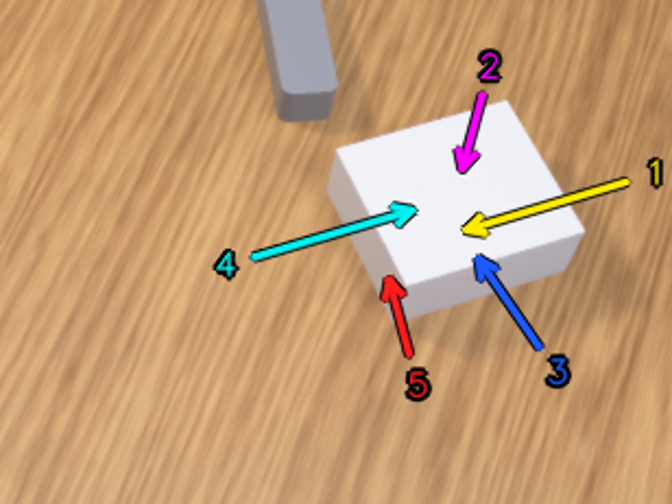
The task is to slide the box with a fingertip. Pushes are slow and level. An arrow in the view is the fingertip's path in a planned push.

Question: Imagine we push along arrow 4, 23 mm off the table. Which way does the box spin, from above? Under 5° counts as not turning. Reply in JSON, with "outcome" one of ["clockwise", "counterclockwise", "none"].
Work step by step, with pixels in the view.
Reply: The push goes from (254, 257) to (412, 210).
In the view, it goes mostly right.
The center of mass is at (450, 210). Projected to the push's height, it's at (455, 197).
The push's line passes through the center of mass.
Pushing right, through the center of mass, slides it with almost no turn.
Answer: {"outcome": "none"}
